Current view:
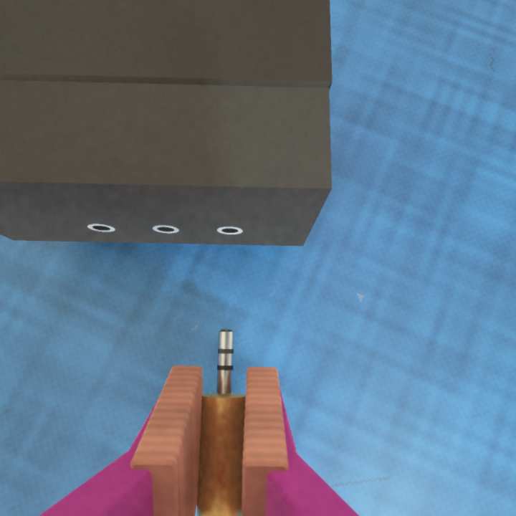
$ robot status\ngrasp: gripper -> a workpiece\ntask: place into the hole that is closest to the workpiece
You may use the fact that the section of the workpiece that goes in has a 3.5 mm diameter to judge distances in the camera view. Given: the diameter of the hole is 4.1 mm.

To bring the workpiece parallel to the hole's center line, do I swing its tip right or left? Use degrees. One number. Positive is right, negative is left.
0
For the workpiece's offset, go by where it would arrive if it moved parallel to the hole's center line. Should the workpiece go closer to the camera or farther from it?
Farther
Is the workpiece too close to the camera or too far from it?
Too close
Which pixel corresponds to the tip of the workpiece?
(226, 329)
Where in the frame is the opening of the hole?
(229, 230)
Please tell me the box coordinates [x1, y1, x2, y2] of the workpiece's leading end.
[221, 329, 231, 329]
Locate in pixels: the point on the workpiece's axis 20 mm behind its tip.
(223, 424)
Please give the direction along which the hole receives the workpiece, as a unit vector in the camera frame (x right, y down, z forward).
[0.02, -0.97, 0.22]
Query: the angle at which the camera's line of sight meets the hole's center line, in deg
73
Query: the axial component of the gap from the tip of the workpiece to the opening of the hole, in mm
23.7
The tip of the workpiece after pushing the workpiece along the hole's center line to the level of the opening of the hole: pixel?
(229, 228)
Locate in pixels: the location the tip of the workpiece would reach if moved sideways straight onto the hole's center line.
(226, 329)
